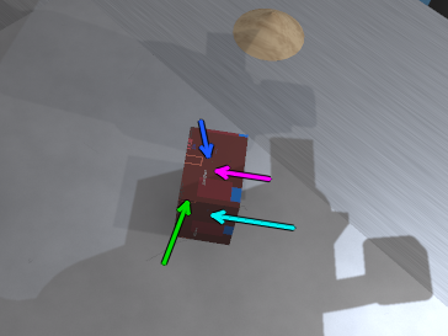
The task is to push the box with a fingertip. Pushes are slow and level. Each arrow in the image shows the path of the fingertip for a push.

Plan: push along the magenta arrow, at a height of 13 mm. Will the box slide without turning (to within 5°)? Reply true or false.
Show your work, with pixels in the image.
The push goes from [269, 179] to [217, 171].
In the image, it goes mostly left.
The center of mass is at [210, 186]. Projected to the push's height, it's at [208, 196].
The push's line passes above the center of mass.
Pushing left, above the center of mass, turns it counterclockwise.
Answer: false
